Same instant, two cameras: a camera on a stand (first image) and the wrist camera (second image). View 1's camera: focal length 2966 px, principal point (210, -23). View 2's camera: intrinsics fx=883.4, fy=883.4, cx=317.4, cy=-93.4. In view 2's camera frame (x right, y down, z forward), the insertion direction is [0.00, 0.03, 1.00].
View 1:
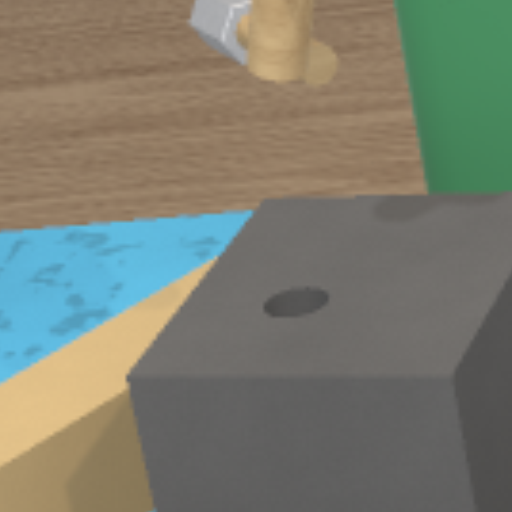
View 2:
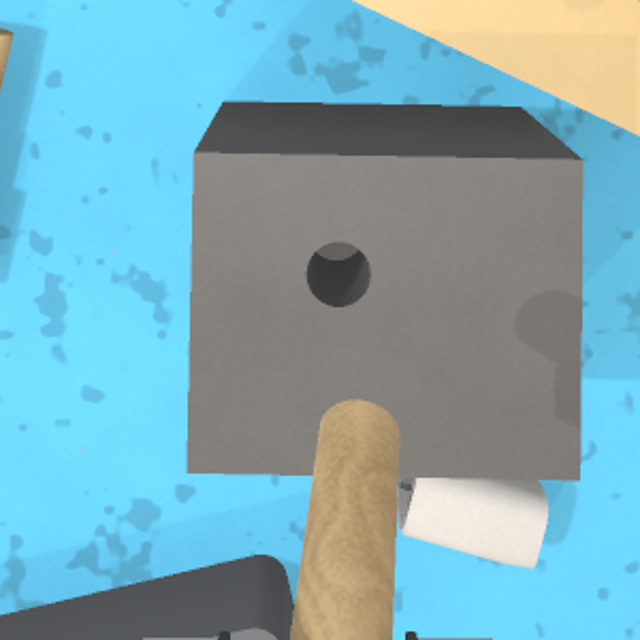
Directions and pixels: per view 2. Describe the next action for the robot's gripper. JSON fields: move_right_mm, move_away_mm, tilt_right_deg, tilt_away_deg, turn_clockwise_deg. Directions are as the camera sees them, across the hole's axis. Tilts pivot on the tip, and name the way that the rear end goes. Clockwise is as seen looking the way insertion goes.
{"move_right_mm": -1.5, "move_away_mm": -4.0, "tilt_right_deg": 8, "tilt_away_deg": -17, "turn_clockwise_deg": 0}
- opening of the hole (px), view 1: (296, 302)
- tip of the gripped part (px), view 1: (277, 64)
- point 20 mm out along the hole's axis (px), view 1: (274, 191)
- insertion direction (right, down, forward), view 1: [0.18, 0.93, 0.31]
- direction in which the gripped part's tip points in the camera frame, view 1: [-0.06, 0.86, 0.50]
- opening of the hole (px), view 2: (338, 274)
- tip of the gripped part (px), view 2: (359, 432)
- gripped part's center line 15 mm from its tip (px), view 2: (349, 547)
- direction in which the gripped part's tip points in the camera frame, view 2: [0.12, -0.26, 0.96]
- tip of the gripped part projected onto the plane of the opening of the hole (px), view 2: (348, 297)
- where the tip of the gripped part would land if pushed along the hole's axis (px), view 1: (321, 297)
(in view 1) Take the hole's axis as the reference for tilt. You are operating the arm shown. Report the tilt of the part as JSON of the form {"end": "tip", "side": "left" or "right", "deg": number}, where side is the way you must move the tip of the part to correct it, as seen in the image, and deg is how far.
{"end": "tip", "side": "right", "deg": 13}
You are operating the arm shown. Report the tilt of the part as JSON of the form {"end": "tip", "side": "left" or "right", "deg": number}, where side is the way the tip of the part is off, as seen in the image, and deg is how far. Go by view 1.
{"end": "tip", "side": "left", "deg": 13}
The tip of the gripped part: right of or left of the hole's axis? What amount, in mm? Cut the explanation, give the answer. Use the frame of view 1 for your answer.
4.3 mm right
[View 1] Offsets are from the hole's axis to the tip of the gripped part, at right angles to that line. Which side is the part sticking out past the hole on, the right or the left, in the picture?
right
